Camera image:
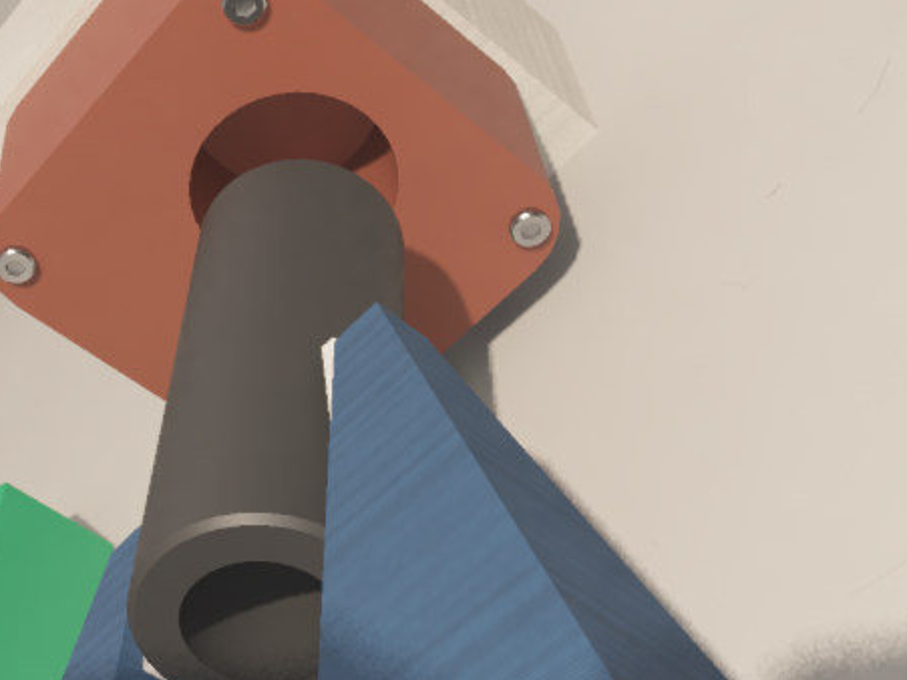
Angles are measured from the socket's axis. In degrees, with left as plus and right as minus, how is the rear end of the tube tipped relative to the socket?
+6°
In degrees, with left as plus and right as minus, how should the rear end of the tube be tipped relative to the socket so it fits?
-6°
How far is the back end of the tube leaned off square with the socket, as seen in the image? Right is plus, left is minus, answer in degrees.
-6°
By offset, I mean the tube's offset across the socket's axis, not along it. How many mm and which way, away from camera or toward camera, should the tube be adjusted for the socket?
2.8 mm away from the camera.
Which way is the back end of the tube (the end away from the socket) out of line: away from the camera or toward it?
Toward it
